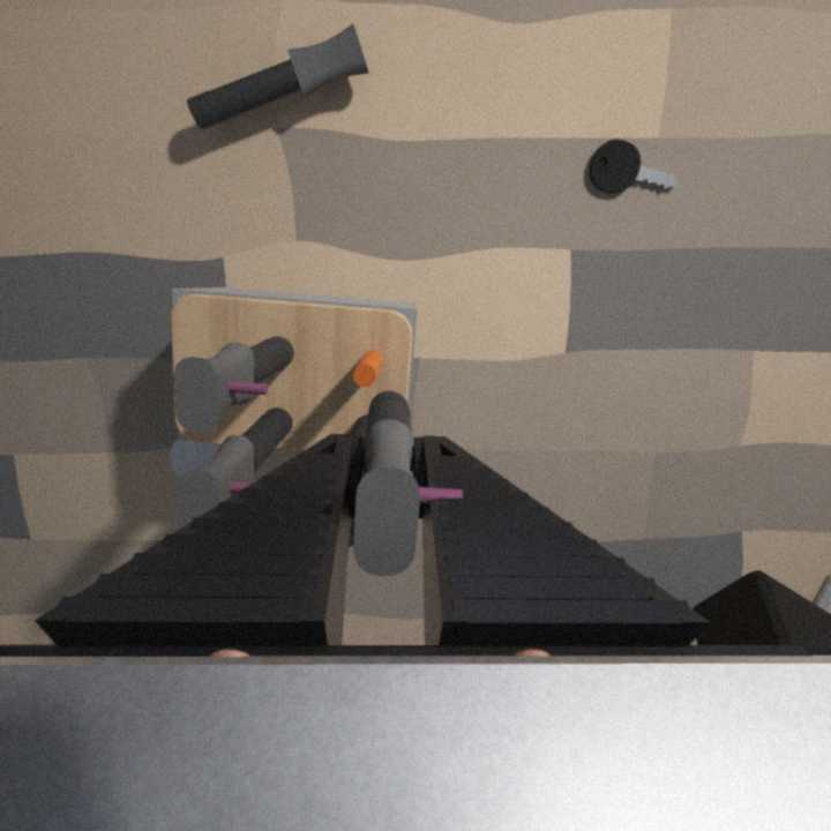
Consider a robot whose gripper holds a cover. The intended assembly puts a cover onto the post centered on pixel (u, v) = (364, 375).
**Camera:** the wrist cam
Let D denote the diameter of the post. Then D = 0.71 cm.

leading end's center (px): (389, 410)
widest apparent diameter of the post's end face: 23 px
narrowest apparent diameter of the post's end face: 23 px
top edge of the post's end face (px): (364, 364)
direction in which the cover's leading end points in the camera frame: [-0.05, -0.24, 0.97]
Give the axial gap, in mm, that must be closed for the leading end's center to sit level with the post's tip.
Hard to tell from nearly end-on: about 0 to 13 mm. A side view would help.
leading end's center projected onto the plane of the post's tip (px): (390, 402)
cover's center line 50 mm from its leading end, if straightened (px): (378, 474)
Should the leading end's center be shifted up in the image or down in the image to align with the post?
up
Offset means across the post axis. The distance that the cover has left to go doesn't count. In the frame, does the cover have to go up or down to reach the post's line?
It has to go up in the frame.
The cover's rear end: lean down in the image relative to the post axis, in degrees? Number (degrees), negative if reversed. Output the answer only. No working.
-0.9
